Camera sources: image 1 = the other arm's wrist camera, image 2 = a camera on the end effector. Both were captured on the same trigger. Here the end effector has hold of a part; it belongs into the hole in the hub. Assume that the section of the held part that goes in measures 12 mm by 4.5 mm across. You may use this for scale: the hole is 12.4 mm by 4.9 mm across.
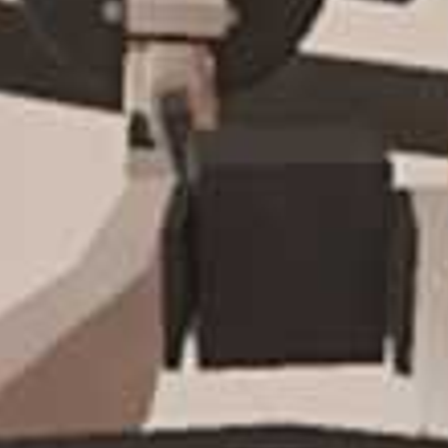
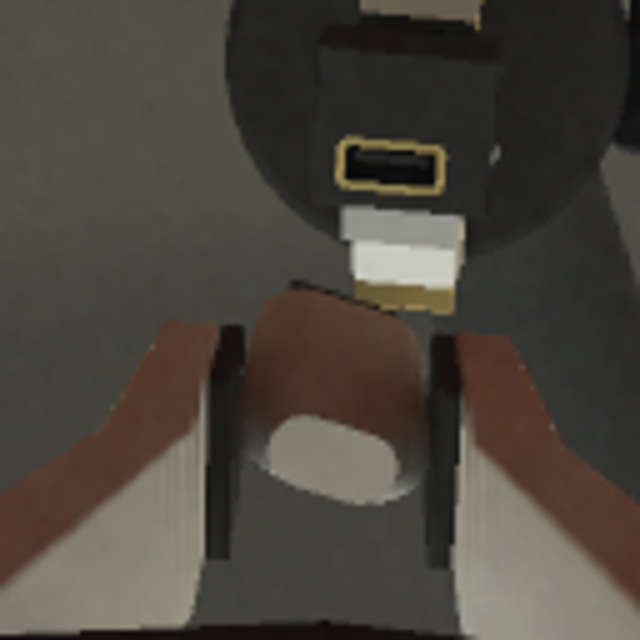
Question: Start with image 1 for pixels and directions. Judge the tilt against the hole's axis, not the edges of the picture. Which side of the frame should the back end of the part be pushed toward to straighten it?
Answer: Left
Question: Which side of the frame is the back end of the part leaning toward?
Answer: Right
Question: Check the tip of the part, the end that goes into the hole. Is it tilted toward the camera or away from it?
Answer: Away from it
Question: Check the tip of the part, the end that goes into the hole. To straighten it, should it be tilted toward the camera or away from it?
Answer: Toward the camera
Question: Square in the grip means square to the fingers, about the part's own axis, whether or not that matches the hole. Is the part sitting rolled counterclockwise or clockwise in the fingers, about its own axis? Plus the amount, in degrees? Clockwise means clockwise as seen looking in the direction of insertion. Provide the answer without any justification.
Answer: 16 deg clockwise
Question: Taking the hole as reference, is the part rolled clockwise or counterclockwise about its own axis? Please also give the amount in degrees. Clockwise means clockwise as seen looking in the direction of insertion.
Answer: 14 deg clockwise
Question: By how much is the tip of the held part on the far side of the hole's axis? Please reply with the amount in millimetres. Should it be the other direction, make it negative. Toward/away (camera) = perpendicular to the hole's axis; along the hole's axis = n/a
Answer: 2
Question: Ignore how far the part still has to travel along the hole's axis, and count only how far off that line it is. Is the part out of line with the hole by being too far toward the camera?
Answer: No
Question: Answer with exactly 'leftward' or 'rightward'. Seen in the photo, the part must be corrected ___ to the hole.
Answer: rightward
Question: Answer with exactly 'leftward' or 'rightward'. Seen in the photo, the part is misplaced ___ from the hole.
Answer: leftward
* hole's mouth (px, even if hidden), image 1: (238, 234)
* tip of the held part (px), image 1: (182, 146)
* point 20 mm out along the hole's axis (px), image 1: (223, 187)
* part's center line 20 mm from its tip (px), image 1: (181, 108)
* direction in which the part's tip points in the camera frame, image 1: [0.09, 0.37, -0.93]
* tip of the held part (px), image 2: (338, 313)
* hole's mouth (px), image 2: (390, 166)
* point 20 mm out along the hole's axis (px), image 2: (383, 207)
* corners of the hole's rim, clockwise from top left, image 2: (345, 144), (438, 153), (435, 188), (343, 180)
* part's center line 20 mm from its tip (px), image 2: (336, 371)
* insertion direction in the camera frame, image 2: [0.05, -0.36, 0.93]
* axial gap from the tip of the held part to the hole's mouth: 51 mm
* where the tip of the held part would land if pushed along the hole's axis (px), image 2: (367, 189)
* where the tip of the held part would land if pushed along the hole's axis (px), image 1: (209, 258)
